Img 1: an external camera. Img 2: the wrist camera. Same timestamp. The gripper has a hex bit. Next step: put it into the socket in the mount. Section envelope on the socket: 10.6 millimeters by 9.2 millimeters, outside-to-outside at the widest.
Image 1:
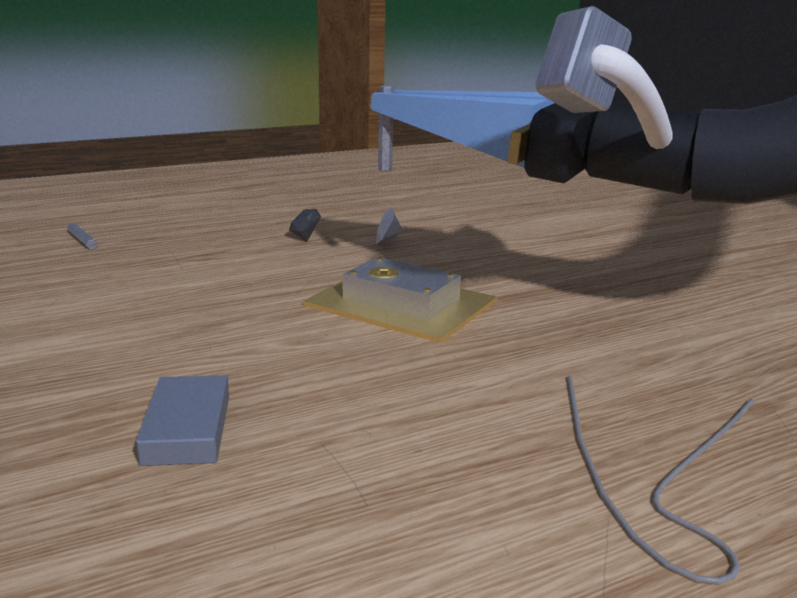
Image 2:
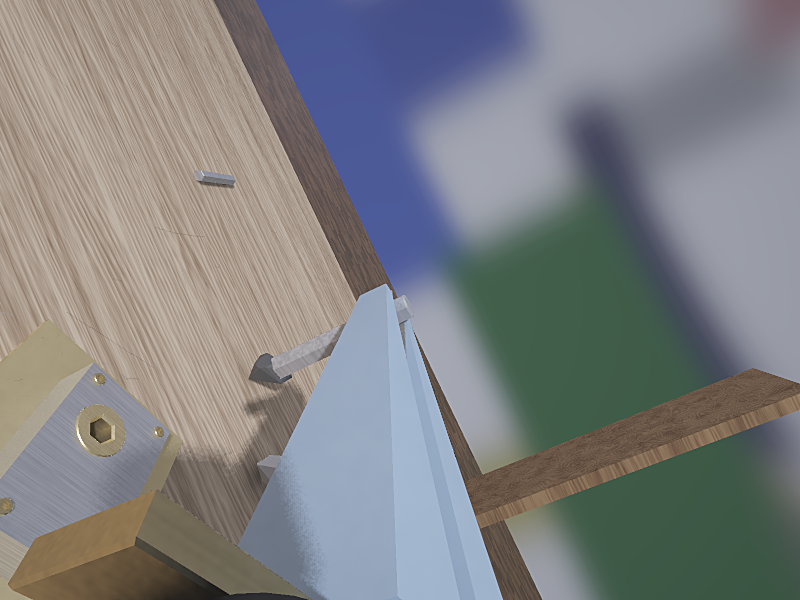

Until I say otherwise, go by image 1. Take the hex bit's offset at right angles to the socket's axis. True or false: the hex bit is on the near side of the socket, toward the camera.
False

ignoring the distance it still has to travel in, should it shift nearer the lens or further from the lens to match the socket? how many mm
nearer the lens, 16.8 mm

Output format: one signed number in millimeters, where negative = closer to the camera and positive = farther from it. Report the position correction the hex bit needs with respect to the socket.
-16.8
